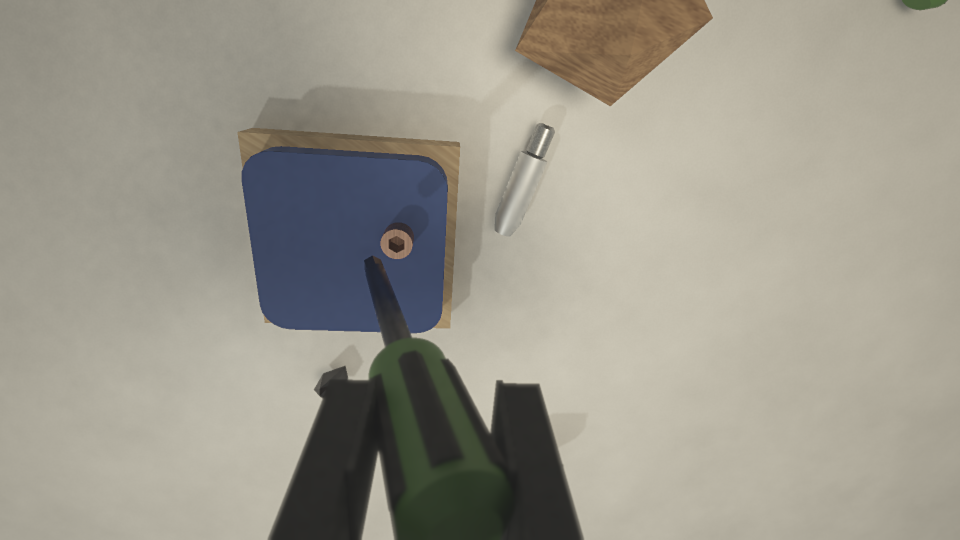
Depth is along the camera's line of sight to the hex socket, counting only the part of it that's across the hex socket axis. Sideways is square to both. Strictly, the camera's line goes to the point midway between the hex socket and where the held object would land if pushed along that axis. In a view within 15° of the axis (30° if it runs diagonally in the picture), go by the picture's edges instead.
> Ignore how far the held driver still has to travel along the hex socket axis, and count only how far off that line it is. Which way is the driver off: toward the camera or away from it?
Away from the camera, 4 mm.

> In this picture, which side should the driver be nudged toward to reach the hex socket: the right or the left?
It should be nudged toward the right.

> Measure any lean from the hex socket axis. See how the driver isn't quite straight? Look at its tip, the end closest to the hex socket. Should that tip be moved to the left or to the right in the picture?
Right

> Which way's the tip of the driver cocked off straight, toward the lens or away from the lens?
Away

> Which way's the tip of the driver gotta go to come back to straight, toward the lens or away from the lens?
Toward
